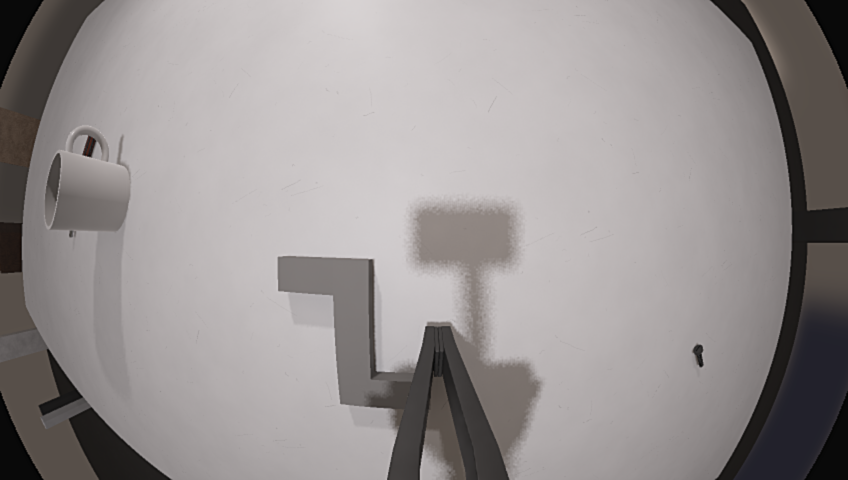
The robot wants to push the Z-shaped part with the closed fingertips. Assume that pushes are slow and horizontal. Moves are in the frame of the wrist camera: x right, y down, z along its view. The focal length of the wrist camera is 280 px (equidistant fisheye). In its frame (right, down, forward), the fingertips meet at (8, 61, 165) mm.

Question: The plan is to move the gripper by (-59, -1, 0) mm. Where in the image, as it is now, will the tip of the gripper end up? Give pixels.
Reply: (344, 336)

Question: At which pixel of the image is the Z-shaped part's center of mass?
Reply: (354, 336)

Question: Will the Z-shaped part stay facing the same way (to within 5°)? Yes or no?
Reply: Yes
